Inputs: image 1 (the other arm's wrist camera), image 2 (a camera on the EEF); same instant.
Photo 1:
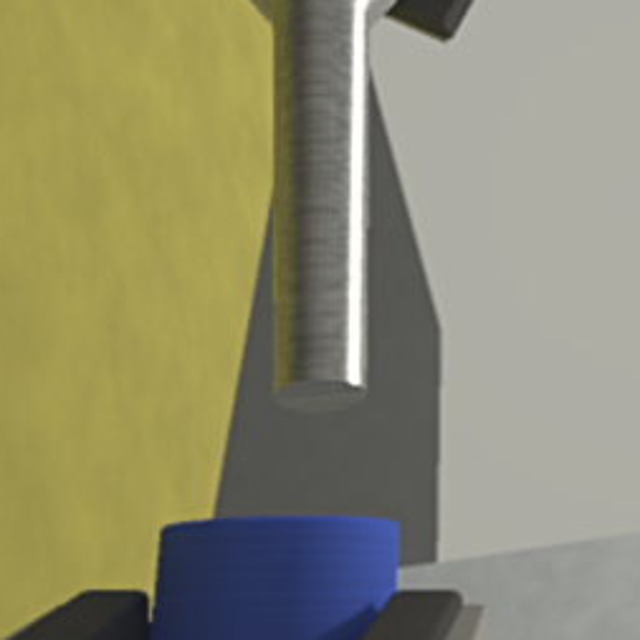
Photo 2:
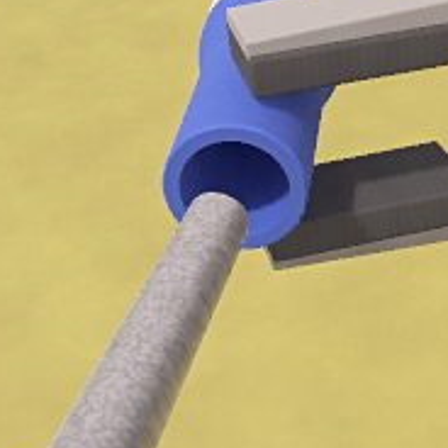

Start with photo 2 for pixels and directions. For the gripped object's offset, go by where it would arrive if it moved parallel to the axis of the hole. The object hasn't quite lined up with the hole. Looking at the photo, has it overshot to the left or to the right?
It has overshot to the left.
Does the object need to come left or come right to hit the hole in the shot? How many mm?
Right, 1.0 mm
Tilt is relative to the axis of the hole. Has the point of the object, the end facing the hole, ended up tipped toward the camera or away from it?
Toward the camera
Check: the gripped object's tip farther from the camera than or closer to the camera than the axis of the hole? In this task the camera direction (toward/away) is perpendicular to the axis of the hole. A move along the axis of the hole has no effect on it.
closer
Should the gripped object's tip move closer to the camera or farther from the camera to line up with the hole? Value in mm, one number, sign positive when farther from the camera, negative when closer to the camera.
2.8
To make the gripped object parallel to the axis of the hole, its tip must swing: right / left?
left
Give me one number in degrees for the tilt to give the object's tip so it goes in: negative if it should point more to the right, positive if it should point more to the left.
+8°
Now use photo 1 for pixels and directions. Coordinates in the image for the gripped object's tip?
(320, 395)
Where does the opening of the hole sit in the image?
(282, 525)
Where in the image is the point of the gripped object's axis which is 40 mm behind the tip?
(321, 77)
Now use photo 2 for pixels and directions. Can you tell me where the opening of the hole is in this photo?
(234, 190)
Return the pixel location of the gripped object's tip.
(219, 217)
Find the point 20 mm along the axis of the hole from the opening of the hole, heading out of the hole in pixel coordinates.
(214, 264)
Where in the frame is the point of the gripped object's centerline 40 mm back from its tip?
(113, 428)
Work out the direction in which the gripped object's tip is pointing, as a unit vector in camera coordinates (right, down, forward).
[0.22, -0.58, 0.79]
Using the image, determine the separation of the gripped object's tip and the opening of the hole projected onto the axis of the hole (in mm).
12.8 mm
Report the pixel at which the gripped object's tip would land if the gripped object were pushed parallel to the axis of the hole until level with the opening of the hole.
(232, 173)
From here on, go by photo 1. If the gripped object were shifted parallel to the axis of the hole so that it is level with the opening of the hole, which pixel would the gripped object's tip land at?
(313, 524)
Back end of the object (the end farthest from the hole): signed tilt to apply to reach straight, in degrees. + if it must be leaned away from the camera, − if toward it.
-12°
